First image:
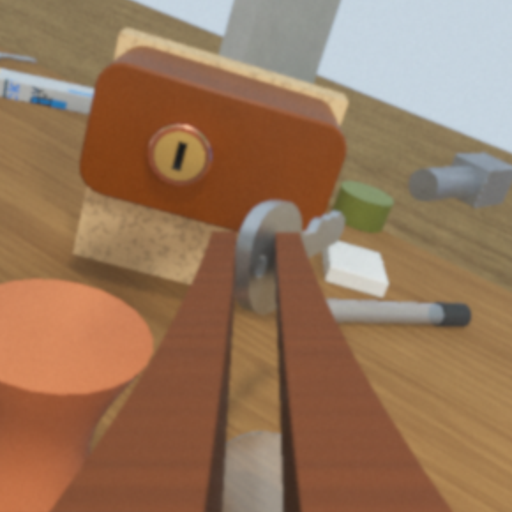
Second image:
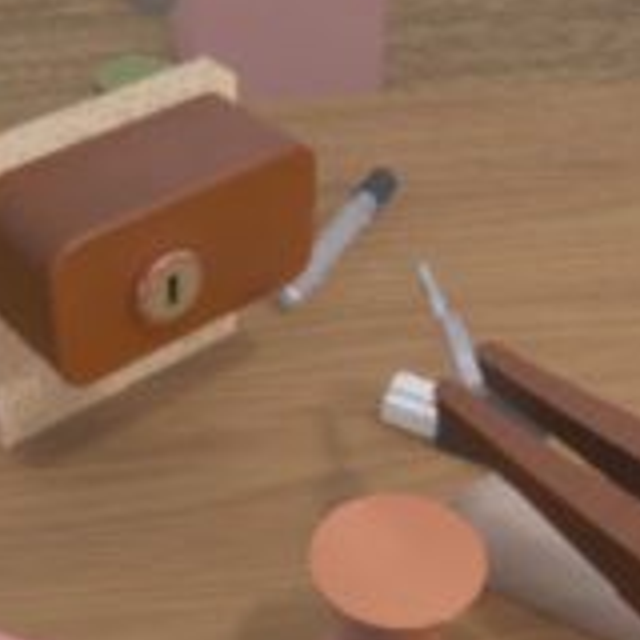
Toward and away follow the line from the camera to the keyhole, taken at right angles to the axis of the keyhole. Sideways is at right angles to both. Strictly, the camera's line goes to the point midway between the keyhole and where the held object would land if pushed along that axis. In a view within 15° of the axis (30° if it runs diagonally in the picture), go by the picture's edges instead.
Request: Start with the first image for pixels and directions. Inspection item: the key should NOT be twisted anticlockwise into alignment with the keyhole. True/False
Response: True

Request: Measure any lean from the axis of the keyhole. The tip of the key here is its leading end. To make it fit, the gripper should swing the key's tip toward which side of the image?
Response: Left

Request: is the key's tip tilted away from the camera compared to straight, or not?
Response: yes

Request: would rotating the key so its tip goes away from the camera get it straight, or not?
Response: no

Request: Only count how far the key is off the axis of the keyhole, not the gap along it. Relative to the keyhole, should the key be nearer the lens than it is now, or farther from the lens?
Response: Nearer

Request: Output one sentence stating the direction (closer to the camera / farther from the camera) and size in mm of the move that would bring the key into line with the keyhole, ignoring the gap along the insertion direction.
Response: Move it 4.3 mm closer to the camera.

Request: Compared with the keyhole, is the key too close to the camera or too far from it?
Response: Too far

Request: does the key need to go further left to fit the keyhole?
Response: yes

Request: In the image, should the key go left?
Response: Yes
